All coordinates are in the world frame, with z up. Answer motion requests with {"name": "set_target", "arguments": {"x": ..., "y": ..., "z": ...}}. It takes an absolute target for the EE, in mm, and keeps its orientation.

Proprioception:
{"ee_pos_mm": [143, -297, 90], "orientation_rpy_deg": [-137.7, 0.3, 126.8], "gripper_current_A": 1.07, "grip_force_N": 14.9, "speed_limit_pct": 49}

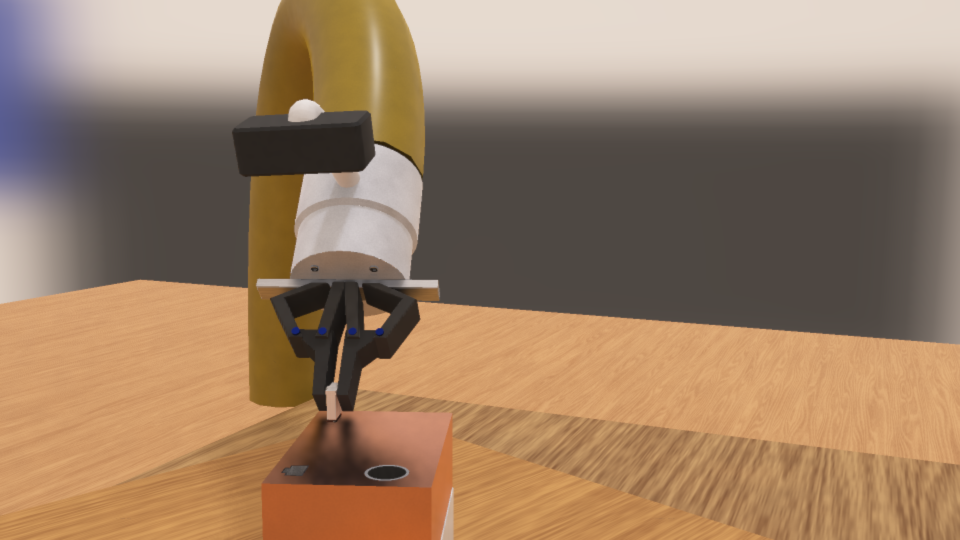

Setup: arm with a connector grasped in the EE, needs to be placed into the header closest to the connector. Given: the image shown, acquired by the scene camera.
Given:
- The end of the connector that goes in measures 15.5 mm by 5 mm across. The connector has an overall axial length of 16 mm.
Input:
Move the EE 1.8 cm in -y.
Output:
{"name": "set_target", "arguments": {"x": 143, "y": -315, "z": 90}}
